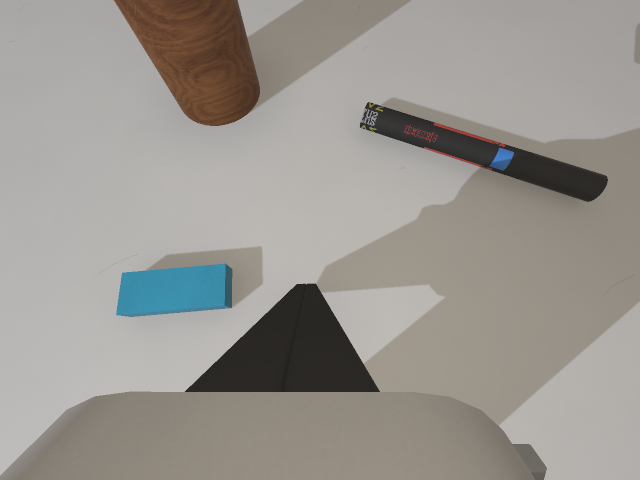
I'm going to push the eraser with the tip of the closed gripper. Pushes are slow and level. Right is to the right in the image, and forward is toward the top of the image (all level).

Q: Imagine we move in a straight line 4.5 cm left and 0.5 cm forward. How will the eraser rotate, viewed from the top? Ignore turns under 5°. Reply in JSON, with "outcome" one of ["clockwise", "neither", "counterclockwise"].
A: {"outcome": "neither"}

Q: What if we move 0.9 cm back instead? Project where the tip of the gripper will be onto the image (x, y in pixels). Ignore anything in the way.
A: [306, 308]

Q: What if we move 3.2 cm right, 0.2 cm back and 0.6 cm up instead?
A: [370, 293]
